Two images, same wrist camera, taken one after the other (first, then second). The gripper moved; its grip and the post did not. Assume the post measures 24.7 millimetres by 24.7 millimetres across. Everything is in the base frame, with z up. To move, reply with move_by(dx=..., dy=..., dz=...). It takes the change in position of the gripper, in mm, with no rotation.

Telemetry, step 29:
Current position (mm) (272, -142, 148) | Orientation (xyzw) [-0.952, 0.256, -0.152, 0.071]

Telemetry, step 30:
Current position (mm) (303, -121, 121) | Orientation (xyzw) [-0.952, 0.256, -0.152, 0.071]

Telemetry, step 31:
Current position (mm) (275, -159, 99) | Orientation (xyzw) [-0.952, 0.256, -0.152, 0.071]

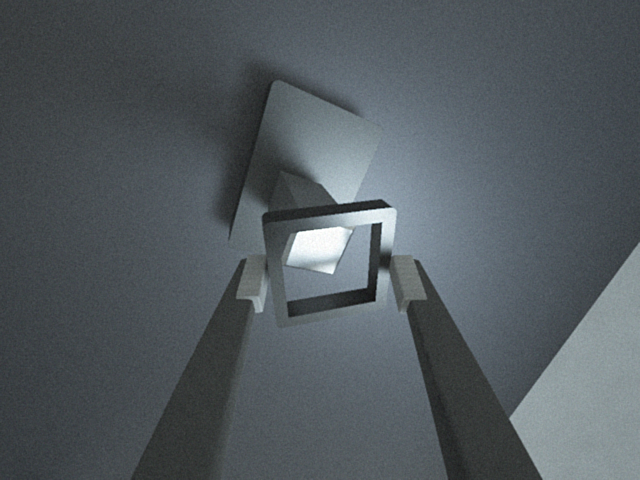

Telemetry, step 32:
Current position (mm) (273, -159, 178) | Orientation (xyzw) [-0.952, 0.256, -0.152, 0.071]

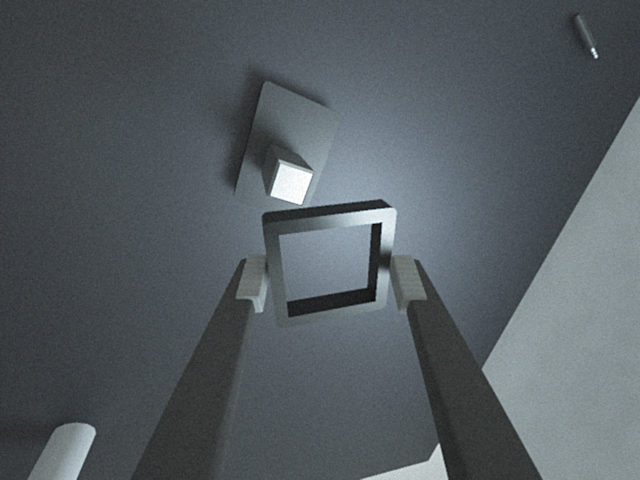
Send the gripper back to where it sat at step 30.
move_by(dx=30, dy=38, dz=-57)
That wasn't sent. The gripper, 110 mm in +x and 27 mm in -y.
move_by(dx=110, dy=-27, dz=0)
